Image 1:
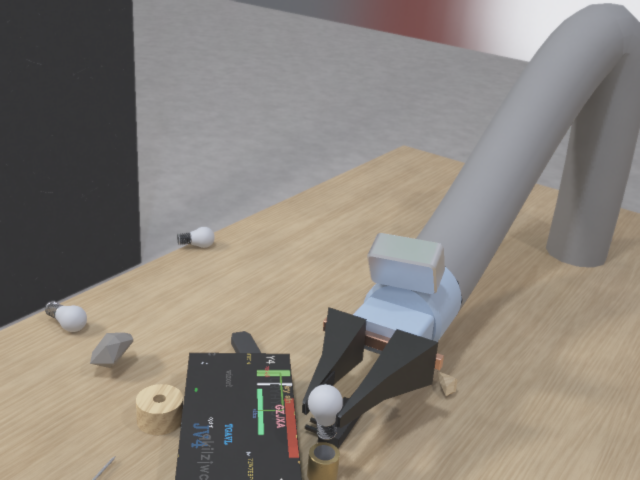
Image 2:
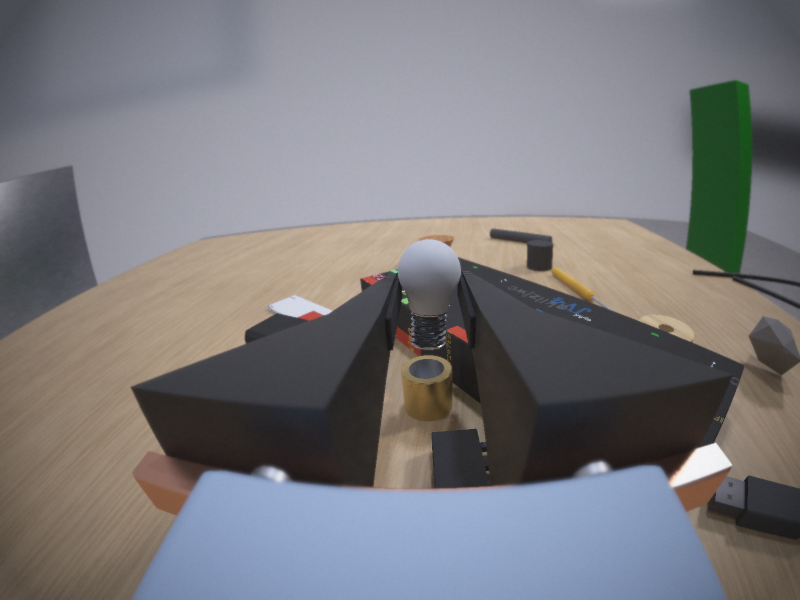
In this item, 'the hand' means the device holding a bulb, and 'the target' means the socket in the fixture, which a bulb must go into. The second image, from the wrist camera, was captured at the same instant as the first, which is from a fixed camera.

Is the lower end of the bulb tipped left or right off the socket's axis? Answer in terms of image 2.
Left
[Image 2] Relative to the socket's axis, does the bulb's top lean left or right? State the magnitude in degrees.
4 deg right
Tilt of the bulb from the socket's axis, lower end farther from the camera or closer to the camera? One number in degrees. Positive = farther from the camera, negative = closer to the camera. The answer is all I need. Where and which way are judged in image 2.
-8
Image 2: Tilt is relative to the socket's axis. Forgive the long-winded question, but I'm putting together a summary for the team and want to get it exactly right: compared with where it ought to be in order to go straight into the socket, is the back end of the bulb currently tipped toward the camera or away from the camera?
Away
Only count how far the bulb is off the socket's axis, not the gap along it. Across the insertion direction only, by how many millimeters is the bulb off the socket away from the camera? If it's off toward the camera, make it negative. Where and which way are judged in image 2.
-3.5 mm
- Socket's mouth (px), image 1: [324, 452]
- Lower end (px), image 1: [326, 432]
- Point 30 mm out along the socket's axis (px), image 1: [328, 413]
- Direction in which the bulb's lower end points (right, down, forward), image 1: [0.04, 0.85, 0.53]
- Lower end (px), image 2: [428, 343]
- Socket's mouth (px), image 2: [426, 368]
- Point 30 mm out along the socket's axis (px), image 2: [421, 292]
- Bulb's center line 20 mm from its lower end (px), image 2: [429, 286]
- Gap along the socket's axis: 12.4 mm
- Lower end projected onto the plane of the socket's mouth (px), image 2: [430, 373]
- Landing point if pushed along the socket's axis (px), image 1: [325, 448]
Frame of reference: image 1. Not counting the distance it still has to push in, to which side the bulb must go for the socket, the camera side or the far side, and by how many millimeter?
To the camera side, 3.7 mm.
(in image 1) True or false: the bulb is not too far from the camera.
False
